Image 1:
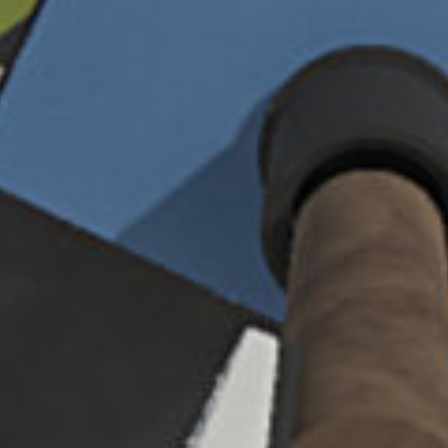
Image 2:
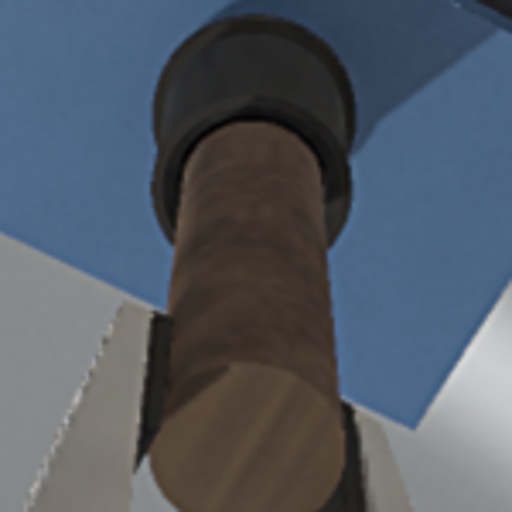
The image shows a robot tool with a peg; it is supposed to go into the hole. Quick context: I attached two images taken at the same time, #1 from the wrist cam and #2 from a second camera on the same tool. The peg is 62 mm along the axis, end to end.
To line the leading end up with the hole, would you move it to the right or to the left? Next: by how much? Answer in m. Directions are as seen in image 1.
Right, 0.0001 m
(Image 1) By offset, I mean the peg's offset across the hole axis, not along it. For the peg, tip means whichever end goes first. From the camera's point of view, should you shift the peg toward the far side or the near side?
The near side
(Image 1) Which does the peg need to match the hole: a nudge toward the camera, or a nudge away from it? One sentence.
It needs a nudge toward the camera.
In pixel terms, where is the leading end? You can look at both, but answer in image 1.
(369, 242)
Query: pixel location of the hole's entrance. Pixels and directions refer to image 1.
(369, 230)
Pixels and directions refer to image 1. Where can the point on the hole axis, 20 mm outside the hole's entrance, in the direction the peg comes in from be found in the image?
(370, 296)
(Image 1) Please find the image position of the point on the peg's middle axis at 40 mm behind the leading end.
(369, 392)
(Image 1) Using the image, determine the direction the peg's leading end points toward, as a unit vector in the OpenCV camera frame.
[0.00, -0.27, 0.96]
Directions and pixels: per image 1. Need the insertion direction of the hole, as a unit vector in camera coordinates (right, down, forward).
[0.00, -0.27, 0.96]
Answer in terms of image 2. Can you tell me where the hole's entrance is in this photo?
(251, 191)
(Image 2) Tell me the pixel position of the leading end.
(252, 187)
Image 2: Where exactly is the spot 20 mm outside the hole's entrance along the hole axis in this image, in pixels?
(249, 256)
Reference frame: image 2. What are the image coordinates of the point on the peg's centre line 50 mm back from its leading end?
(247, 382)
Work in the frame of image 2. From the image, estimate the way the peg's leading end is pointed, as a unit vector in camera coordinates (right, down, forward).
[0.02, -0.32, 0.95]
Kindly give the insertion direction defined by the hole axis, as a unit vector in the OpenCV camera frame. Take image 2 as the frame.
[0.03, -0.32, 0.95]
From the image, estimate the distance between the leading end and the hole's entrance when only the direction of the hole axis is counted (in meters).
0.0011 m
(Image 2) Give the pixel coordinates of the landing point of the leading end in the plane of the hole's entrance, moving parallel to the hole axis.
(252, 183)
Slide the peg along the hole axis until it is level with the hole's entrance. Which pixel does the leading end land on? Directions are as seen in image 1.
(369, 239)
